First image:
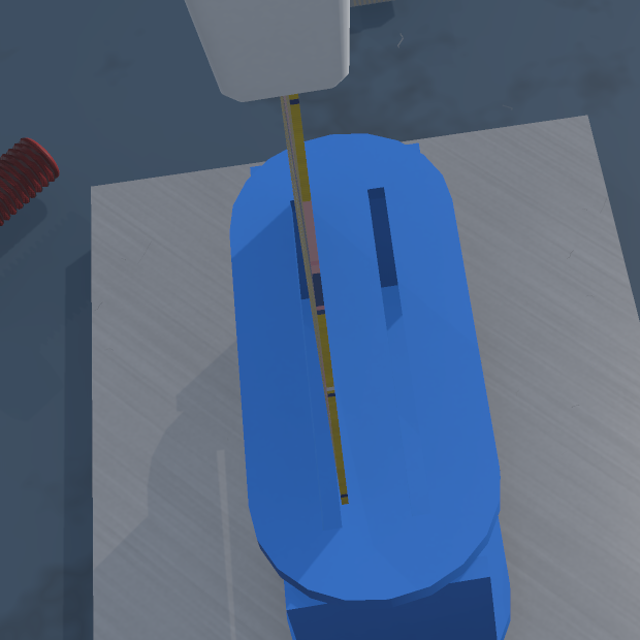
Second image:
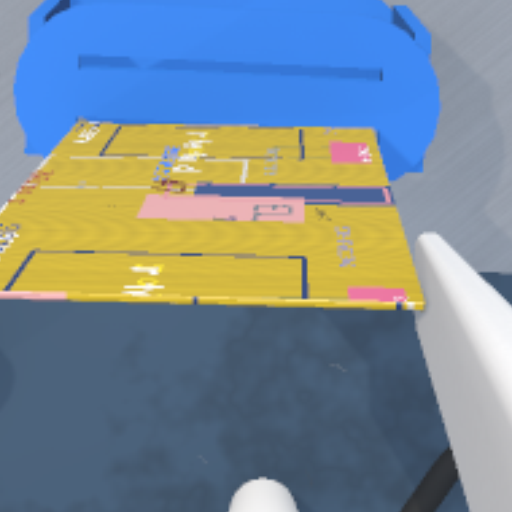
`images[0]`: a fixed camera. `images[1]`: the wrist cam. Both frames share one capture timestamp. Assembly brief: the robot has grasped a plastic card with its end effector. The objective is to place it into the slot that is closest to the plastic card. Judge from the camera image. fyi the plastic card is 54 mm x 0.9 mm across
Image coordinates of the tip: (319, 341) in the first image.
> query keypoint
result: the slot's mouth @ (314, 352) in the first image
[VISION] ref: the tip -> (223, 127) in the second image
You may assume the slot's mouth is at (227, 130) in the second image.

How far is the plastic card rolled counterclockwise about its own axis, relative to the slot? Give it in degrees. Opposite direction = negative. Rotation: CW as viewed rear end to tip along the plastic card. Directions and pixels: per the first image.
2
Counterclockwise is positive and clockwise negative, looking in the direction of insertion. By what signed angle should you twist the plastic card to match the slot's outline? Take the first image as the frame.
-2°
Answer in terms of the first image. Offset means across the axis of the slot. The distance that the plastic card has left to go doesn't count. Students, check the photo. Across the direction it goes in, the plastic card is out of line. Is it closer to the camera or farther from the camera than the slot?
Farther
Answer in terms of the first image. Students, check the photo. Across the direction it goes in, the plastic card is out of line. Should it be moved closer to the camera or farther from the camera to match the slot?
Closer
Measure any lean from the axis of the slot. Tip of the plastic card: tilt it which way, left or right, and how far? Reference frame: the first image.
3° to the right
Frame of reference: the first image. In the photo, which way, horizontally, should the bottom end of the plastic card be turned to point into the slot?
Right
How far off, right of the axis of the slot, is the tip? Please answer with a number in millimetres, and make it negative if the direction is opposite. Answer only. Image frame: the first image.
1
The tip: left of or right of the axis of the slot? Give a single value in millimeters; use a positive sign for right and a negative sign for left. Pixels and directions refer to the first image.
1
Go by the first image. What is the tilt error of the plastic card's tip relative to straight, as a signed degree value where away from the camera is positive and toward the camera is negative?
-3°
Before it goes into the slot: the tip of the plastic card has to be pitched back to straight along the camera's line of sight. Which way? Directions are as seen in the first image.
Away from the lens
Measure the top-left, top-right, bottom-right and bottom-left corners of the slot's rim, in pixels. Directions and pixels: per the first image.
(289, 200), (306, 198), (342, 527), (322, 530)
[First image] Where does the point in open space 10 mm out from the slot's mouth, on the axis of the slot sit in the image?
(304, 311)
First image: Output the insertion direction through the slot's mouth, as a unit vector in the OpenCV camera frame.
[0.03, 0.61, 0.80]
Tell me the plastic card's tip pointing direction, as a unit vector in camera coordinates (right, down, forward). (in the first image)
[-0.02, 0.65, 0.76]
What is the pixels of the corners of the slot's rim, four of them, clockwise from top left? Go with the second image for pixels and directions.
(77, 116), (379, 131), (378, 144), (76, 130)
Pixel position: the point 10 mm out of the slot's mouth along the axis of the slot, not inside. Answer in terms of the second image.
(227, 146)
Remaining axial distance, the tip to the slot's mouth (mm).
2 mm
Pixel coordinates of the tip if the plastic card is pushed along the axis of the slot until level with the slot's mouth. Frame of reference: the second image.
(223, 125)
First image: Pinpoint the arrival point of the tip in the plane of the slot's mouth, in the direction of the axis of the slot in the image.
(320, 347)
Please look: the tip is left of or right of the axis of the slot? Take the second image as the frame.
Left
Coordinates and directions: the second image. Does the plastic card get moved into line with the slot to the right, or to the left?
right
